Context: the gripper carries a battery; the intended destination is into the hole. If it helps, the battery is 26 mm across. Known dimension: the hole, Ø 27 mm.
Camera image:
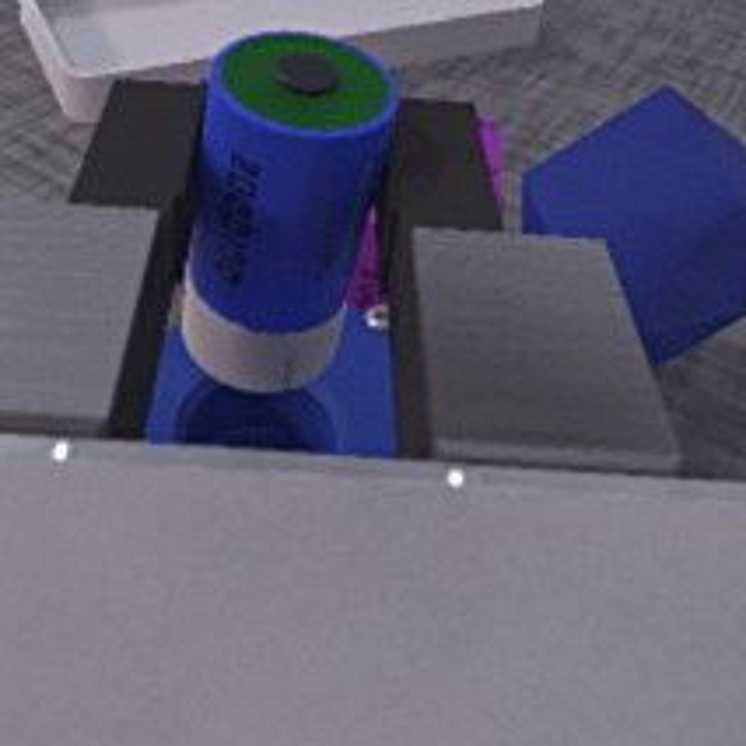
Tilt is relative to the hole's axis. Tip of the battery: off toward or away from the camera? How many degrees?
Away, 3.6°
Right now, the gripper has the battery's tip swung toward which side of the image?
Left
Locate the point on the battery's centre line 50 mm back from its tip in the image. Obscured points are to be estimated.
(305,77)
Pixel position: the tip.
(260,328)
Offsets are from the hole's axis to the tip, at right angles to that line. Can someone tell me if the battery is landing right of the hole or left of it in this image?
It's landing left of it.
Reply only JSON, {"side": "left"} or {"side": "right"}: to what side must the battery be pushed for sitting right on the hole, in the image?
{"side": "right"}
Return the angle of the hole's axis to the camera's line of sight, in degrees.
39.9 degrees
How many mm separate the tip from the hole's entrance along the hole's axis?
23.6 mm
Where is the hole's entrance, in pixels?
(261,426)
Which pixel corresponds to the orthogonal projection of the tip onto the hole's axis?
(267,329)
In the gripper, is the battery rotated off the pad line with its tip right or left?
Left
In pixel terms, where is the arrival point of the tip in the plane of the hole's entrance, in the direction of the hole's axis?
(254,425)
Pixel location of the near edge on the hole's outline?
(257,493)
